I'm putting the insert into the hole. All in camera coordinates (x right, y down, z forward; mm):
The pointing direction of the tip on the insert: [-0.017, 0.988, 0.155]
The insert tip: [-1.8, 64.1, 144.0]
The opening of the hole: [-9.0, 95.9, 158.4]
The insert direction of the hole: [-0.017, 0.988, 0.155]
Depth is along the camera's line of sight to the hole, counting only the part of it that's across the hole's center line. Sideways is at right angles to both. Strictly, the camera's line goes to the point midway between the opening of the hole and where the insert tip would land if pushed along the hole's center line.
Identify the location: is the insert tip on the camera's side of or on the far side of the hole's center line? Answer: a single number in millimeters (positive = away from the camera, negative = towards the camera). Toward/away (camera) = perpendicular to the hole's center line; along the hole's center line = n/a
-10
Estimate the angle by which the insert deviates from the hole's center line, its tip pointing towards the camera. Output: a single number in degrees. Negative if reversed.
0
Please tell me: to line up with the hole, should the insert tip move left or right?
left
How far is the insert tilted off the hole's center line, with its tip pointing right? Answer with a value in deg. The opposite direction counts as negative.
0
